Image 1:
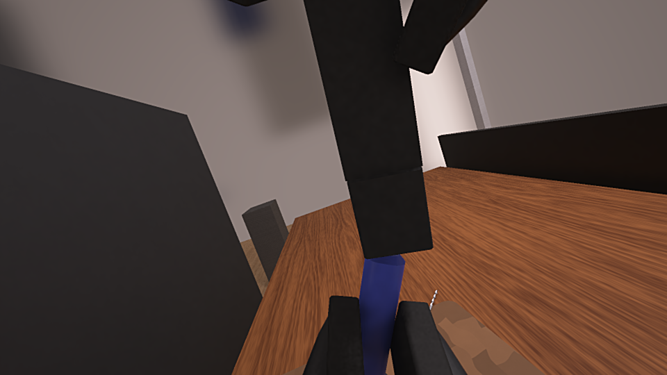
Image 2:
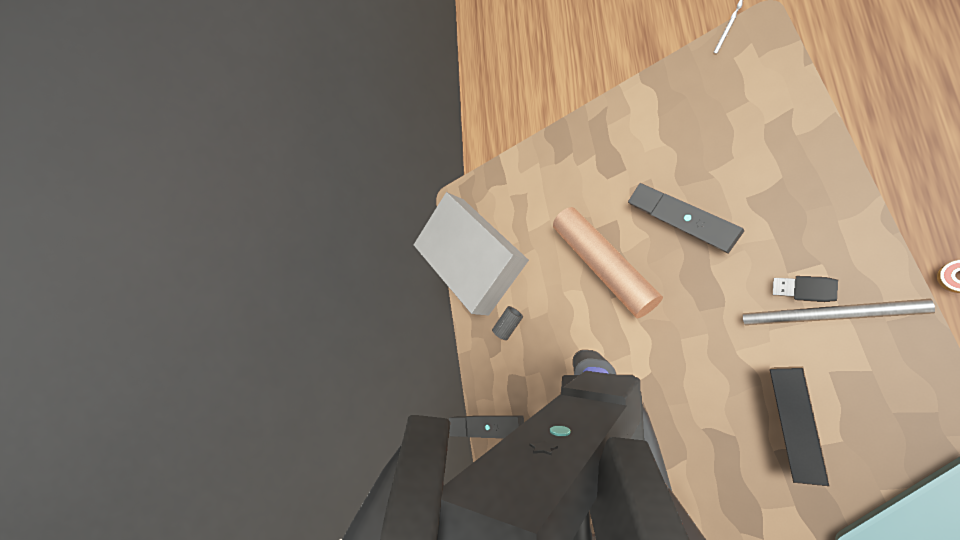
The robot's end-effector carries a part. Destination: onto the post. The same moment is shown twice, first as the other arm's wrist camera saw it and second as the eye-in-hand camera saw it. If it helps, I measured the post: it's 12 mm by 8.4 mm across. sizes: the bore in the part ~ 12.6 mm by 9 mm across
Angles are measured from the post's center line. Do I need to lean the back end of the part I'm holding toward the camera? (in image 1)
No.

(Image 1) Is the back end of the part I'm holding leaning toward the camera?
Yes.

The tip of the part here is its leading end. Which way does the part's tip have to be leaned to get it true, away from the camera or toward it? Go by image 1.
Toward

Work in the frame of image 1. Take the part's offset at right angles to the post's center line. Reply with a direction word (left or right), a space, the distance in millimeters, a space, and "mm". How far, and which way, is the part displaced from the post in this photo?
right 2 mm

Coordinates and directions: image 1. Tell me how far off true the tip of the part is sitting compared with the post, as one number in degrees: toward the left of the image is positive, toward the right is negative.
-17°

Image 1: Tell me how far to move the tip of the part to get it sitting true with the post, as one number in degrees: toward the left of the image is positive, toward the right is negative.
17°

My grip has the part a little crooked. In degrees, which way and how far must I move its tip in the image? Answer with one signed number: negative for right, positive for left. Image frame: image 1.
17°

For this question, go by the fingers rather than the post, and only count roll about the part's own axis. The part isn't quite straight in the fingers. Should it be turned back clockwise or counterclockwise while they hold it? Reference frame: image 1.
It should be turned back clockwise, 9 degrees.

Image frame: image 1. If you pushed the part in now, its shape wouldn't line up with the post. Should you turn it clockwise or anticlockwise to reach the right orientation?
Turn it clockwise.
